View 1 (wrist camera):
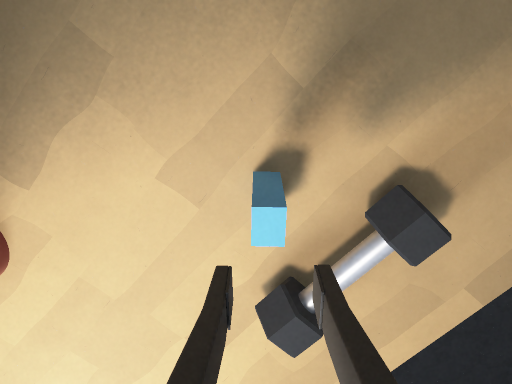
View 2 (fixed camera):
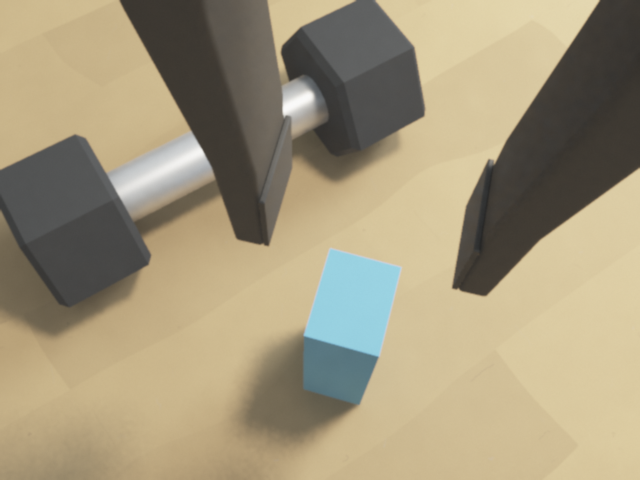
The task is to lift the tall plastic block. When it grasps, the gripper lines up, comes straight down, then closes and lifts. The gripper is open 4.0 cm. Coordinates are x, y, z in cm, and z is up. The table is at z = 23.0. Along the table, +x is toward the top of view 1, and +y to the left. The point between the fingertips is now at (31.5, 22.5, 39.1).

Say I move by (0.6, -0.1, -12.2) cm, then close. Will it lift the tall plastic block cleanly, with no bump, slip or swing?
Yes

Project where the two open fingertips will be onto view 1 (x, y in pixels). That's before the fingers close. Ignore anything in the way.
(244, 186) and (292, 185)

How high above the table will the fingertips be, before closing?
3.9 cm

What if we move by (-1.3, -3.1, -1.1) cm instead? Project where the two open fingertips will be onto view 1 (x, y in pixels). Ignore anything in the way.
(292, 290) and (366, 290)

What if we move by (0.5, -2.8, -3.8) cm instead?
(284, 236) and (351, 235)
